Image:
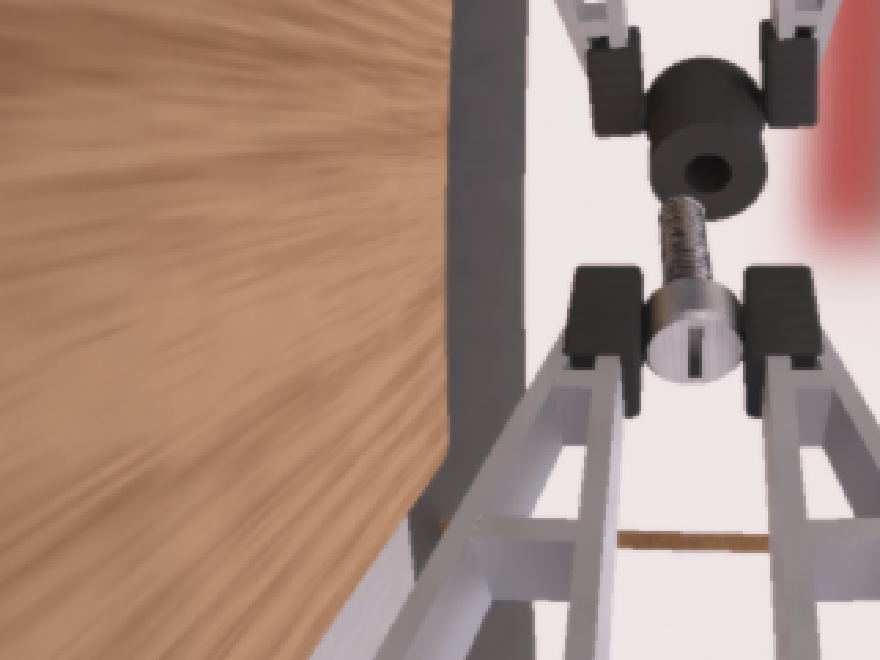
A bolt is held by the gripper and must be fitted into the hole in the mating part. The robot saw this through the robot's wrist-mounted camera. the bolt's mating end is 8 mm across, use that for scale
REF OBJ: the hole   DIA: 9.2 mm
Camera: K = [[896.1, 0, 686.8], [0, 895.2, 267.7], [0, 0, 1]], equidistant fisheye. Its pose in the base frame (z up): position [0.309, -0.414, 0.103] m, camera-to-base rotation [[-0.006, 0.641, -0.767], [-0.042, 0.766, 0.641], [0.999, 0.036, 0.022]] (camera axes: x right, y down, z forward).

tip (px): (680, 213)
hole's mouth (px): (708, 174)
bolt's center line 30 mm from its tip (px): (693, 336)
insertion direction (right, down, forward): [-0.02, -0.64, 0.77]
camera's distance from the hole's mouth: 17.2 cm
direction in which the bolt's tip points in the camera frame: [-0.07, -0.64, 0.76]
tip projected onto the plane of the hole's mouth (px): (679, 153)
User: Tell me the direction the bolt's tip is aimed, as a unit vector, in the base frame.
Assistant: [-1.00, 0.00, -0.07]
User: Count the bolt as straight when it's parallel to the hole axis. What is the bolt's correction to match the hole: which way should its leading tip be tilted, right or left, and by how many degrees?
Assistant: Right, 3 degrees
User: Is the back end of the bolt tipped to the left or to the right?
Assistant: right
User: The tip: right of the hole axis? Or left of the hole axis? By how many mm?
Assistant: left, 5 mm
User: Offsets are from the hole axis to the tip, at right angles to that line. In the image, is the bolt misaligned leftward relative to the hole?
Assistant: Yes
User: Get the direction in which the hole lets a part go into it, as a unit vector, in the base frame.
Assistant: [-1.00, 0.00, -0.03]
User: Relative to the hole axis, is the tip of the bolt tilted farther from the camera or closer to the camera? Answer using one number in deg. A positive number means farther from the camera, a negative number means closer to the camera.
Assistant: 0
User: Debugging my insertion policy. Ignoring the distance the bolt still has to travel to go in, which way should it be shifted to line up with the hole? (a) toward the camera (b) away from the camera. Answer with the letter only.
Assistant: b
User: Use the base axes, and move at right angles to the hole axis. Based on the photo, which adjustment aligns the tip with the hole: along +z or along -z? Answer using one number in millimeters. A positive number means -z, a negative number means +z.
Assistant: -6
